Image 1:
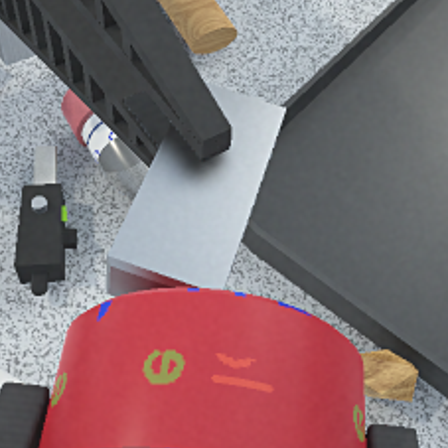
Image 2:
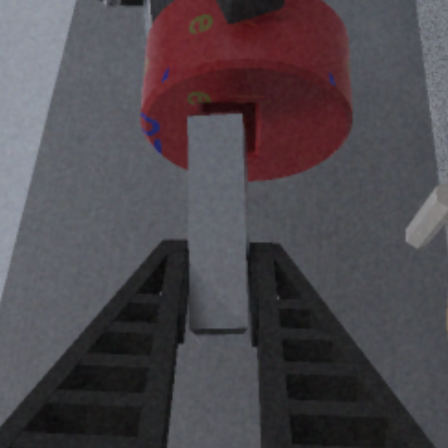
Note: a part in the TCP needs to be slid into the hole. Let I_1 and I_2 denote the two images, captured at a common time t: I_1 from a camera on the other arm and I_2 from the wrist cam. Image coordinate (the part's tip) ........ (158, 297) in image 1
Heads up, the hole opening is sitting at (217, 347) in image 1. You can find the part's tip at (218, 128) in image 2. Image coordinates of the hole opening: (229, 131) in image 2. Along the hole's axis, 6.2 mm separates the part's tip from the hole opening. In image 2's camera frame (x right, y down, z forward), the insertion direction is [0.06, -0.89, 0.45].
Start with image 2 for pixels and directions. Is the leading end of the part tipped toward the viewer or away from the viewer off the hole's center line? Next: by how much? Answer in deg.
11° toward

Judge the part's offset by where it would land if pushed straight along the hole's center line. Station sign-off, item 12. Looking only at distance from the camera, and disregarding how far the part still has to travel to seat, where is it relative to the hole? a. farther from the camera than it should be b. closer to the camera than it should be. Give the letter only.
b

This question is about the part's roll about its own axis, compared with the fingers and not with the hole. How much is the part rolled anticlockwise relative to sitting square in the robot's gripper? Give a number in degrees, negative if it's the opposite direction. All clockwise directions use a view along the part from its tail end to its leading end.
+5
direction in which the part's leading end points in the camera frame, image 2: [0.00, -0.96, 0.27]
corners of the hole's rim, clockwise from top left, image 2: (201, 103), (259, 105), (254, 156), (201, 154)
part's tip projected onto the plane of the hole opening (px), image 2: (219, 104)
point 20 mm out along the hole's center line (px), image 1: (229, 239)

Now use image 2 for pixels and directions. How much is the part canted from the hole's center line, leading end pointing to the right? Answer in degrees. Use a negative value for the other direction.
-3
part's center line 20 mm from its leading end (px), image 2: (220, 219)
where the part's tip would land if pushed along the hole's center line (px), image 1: (153, 333)

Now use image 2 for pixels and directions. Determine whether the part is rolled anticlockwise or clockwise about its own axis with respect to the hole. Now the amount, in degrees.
5° anticlockwise

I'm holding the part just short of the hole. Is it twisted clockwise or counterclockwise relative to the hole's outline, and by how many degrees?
Counterclockwise, 5 degrees.
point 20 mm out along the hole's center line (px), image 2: (226, 209)
